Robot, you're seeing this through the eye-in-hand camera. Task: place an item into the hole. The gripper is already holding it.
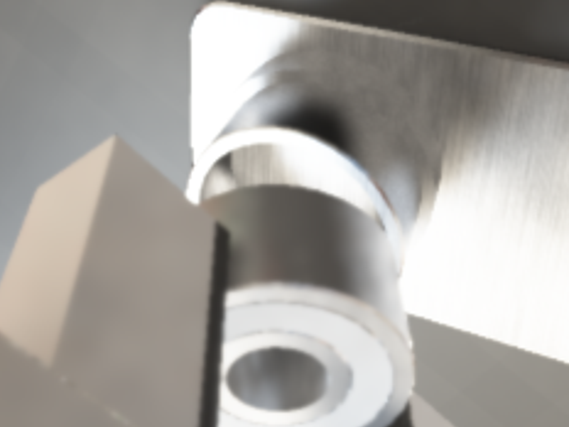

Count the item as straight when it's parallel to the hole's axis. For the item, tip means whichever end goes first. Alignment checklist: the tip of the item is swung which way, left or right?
left
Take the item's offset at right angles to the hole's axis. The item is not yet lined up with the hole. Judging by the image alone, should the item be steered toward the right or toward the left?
Toward the left
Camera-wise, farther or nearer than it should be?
Nearer
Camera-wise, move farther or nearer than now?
Farther
